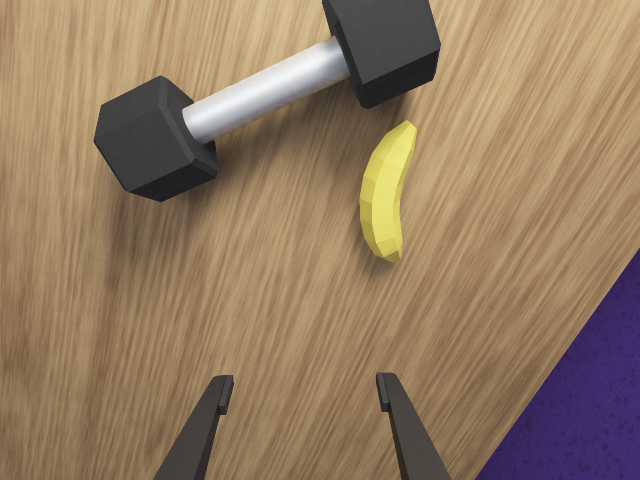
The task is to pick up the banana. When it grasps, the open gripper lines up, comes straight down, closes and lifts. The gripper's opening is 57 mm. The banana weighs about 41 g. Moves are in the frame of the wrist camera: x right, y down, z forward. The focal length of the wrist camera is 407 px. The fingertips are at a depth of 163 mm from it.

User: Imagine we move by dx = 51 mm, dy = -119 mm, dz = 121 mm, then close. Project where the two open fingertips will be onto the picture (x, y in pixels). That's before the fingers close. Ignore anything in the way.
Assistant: (343, 149) and (424, 148)

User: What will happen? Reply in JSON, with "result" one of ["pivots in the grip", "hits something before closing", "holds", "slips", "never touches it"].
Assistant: {"result": "holds"}
